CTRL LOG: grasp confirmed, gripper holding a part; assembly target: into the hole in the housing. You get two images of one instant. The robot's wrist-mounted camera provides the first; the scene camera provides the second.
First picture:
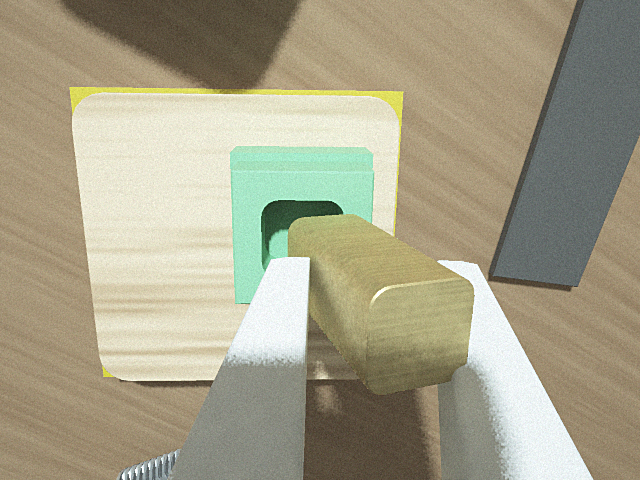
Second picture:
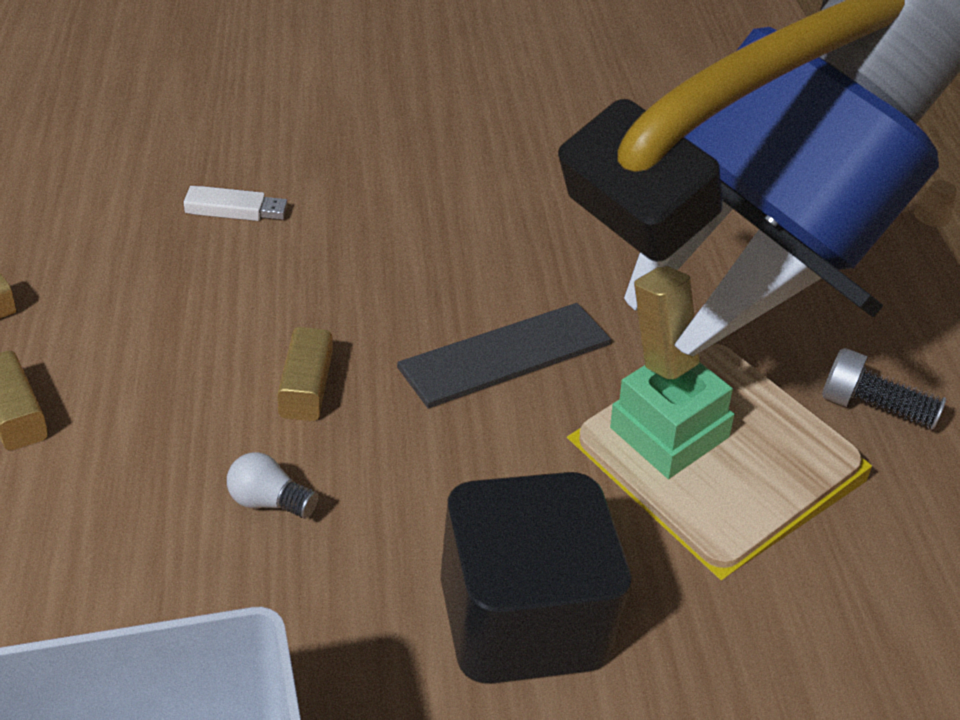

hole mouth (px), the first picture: (302, 240)
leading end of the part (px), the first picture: (326, 254)
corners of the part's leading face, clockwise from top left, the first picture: (287, 218), (364, 212), (361, 287), (287, 296)
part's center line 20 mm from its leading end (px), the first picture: (364, 287)
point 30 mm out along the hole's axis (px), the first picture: (305, 289)
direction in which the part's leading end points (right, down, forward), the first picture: [-0.33, -0.28, 0.90]
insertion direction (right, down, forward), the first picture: [-0.04, -0.29, 0.96]
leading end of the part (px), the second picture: (672, 364)
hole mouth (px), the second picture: (677, 383)
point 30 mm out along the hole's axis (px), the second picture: (685, 332)
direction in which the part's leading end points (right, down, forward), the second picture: [0.19, 0.82, 0.54]
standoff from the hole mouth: 6.7 mm
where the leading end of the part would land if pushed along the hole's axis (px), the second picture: (670, 375)
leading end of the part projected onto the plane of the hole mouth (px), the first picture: (324, 245)

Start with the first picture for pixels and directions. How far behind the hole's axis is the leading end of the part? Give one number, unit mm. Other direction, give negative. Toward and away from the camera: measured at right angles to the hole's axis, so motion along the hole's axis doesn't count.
+1.8

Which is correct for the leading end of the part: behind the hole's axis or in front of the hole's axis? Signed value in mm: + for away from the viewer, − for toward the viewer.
+1.8

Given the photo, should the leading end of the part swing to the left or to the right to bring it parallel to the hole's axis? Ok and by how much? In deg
17° right

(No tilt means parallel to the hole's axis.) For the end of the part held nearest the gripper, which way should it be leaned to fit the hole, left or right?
left

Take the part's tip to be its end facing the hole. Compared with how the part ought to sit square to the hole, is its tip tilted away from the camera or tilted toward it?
Toward it

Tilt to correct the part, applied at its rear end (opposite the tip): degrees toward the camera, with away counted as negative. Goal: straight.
3°

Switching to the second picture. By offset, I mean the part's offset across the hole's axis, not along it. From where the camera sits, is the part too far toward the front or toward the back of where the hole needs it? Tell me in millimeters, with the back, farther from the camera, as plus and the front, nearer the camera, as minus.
+4.1 mm

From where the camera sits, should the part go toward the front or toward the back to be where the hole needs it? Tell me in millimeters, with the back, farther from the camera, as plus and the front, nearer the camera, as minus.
-4.1 mm
